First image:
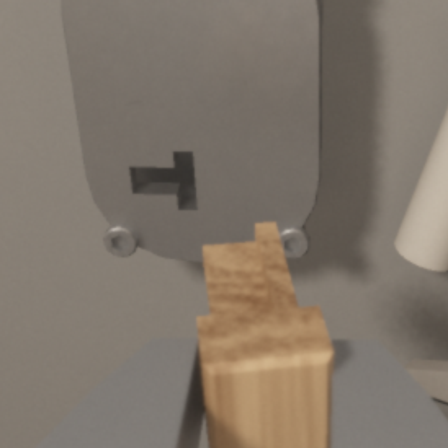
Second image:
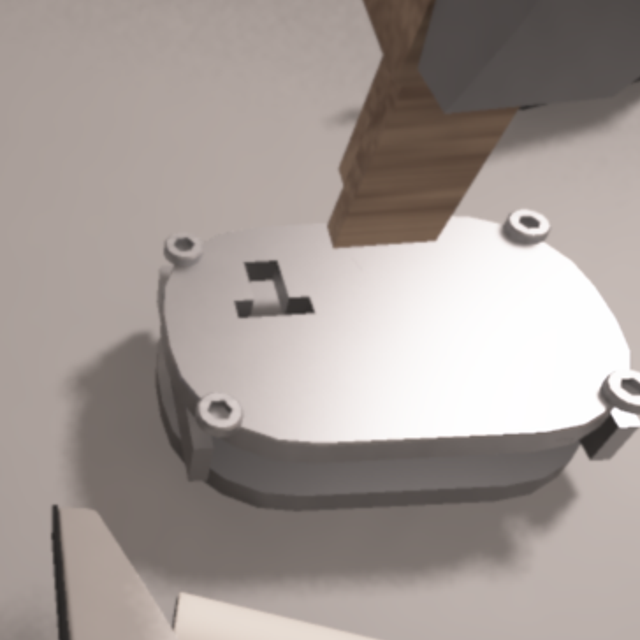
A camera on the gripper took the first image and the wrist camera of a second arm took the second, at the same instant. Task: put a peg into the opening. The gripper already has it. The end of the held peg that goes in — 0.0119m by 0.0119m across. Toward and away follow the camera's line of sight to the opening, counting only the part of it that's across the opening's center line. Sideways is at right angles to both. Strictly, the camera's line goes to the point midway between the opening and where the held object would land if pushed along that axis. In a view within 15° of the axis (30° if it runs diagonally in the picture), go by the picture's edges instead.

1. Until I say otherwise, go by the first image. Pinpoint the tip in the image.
[240, 256]
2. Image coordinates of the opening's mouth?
[163, 181]
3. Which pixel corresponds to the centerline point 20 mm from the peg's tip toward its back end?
[253, 325]
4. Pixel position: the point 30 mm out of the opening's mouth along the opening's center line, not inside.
[137, 260]
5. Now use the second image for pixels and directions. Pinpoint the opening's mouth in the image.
[268, 287]
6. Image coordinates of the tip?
[371, 204]
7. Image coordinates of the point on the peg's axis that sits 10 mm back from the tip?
[397, 149]
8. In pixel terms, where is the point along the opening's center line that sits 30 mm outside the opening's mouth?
[301, 142]
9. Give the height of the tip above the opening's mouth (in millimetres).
34 mm
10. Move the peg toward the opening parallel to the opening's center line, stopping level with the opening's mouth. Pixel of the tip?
[315, 372]
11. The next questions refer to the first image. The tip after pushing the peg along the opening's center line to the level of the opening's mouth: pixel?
[254, 166]
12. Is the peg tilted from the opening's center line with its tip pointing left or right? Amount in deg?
Left, 10°
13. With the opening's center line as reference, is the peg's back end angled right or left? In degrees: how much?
Right, 10°
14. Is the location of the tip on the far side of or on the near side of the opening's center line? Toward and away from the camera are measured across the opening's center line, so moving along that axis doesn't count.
Near side
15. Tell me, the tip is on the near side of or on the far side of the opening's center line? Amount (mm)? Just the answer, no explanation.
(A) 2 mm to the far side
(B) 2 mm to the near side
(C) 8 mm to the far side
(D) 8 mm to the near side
D
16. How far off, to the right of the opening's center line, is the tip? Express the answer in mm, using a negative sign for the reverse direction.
16
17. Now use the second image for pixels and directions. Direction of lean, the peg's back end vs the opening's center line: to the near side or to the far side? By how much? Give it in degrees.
Near side, 10°
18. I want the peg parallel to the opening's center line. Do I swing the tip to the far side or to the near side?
Near side
